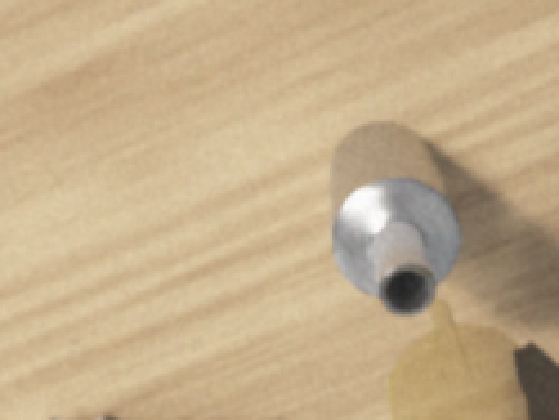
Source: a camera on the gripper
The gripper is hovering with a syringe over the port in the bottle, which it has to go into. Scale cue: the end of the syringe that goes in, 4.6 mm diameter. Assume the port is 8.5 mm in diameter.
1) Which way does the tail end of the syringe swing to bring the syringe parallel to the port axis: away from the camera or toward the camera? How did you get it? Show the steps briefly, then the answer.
If it were straight, the syringe would be seen about 27° from end-on
It's seen about 32° from end-on
Its tail end leans 32 - 27 = 5° away from the camera, so its tip points toward the camera
So: toward

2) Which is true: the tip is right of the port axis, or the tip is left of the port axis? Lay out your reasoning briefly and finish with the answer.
Tip at (438, 307), port at (407, 291)
Gap along the axis ≈ 7.5 mm
Pushed straight in, it lands at (433, 290)
Its miss has a component of 25.5 px right
Scale that way ≈ 5.25 px/mm
Offset = 25.5 / 5.25 = 4.9 mm
So: right
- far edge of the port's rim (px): (412, 311)
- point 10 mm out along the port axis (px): (412, 315)
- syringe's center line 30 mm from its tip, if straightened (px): (462, 394)
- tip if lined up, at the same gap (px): (411, 309)
